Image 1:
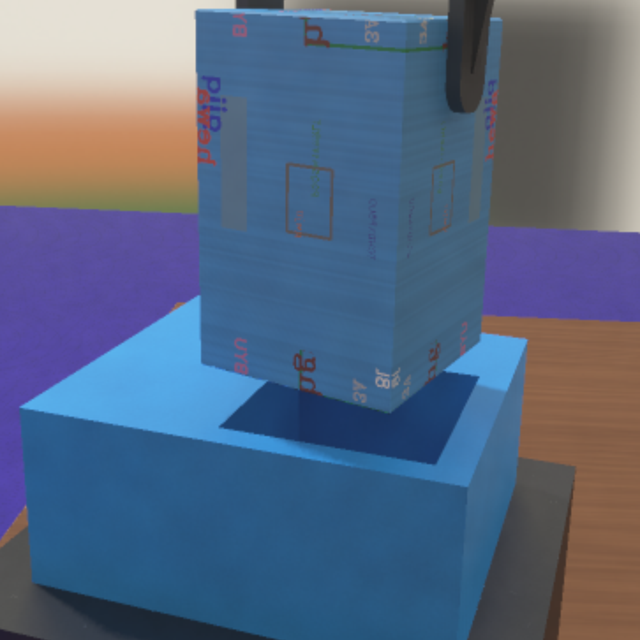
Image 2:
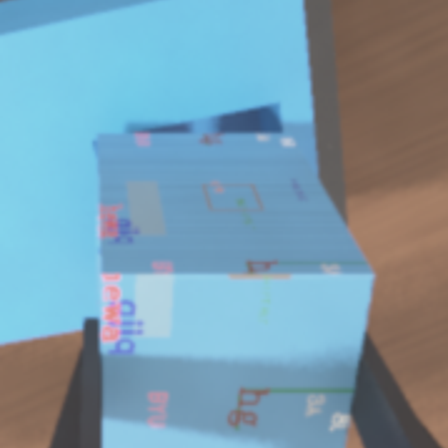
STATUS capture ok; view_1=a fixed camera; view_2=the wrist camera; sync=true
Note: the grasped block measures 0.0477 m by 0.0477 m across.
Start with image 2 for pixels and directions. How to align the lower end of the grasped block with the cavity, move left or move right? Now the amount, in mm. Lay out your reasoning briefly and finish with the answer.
Tip at x=188, y=221, cavity at x=198, y=207
Gap along the axis ≈ 10.7 mm
Pushed straight in, it lands at x=184, y=205
Its miss has a component of 13.3 px left
Scale that way ≈ 3.76 px/mm
Offset = 13.3 / 3.76 = 3.5 mm
Final answer: 3.5 mm right
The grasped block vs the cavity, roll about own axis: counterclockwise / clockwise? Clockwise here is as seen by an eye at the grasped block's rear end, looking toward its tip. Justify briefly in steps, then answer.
Across its tip, its midline runs from x=96, y=221 to x=280, y=221
Matched to the cavity, that would run from x=98, y=239 to x=280, y=204
So it's rolled about 12° clockwise
Final answer: clockwise
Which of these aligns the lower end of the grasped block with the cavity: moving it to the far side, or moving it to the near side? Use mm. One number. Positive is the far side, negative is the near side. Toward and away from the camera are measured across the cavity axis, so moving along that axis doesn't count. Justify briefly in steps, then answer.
Image 2: tip at x=188, y=221, cavity at x=198, y=207
Image 1: tip at x=347, y=353, cavity at x=358, y=400
Let g be the gap along the axis, d the offset away from image 2's camera, and s the offset to the right in image 2
s ≈ -3.5 mm
In image 2 it looks 2.8 mm out along the axis: 0.4 g + 0.91 d + 0.02 s = 2.8
In image 1 it looks 10.7 mm out along the axis: 0.91 g - 0.41 d - 0.09 s = 10.7
Solving: g = 10.7 mm, d = -1.6 mm
Final answer: +1.6
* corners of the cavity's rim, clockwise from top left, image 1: x=218, y=427, x=299, y=349, x=479, y=376, x=435, y=465
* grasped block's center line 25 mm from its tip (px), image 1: x=350, y=250
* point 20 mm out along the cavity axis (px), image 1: x=361, y=319
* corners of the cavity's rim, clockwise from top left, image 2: x=92, y=140, x=279, y=102, x=297, y=270, x=126, y=301
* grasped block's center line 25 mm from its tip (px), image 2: x=198, y=264
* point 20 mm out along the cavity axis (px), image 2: x=206, y=239
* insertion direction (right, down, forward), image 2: [0.02, -0.49, 0.87]
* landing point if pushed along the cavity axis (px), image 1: x=345, y=395
